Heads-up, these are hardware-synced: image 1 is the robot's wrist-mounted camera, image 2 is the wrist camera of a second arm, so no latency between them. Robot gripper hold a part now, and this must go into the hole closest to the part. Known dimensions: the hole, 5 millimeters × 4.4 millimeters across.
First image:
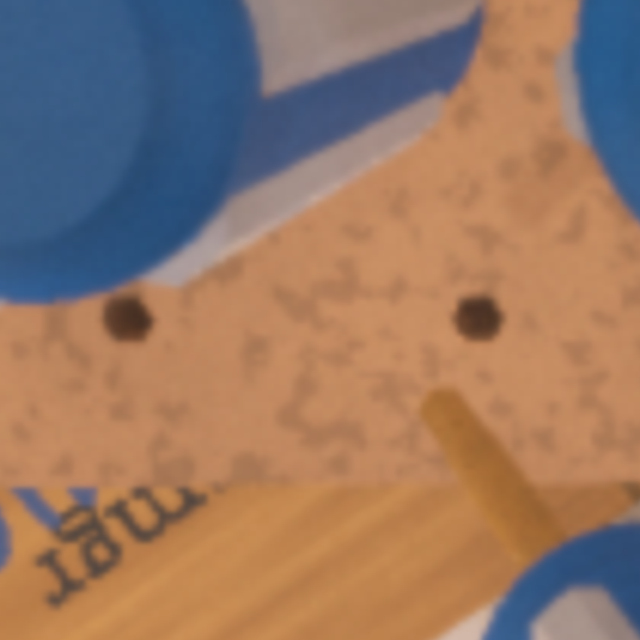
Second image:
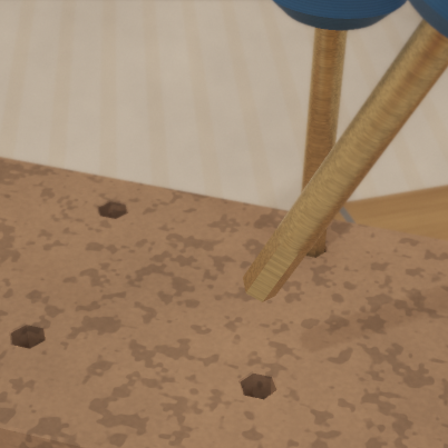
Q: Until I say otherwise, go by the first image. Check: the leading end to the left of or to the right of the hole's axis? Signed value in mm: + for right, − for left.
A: 0
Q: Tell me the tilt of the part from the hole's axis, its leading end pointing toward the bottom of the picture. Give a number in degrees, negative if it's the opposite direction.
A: -7
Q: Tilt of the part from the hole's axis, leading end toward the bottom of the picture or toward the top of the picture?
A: up
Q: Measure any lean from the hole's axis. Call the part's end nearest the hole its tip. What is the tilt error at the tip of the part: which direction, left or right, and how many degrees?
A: Left, 24°
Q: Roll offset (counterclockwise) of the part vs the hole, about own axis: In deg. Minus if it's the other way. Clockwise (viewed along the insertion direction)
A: -1
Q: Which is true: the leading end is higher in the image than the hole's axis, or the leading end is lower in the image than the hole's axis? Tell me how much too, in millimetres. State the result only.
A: lower, 4 mm
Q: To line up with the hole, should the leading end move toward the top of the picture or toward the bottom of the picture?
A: up
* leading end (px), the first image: (442, 407)
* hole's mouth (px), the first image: (477, 318)
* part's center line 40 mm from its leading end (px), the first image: (585, 607)
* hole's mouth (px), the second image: (258, 385)
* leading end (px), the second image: (258, 287)
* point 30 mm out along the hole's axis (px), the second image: (270, 196)
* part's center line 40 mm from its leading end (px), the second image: (435, 43)
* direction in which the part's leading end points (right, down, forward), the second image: [-0.42, 0.58, 0.70]
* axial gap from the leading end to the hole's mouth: 19 mm
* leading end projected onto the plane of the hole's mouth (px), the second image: (251, 403)
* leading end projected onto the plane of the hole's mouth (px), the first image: (480, 355)
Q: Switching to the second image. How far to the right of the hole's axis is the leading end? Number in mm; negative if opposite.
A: -1
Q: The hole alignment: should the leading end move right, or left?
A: right
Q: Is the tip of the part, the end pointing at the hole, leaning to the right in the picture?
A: No
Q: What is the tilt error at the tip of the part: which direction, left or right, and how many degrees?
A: Left, 22°
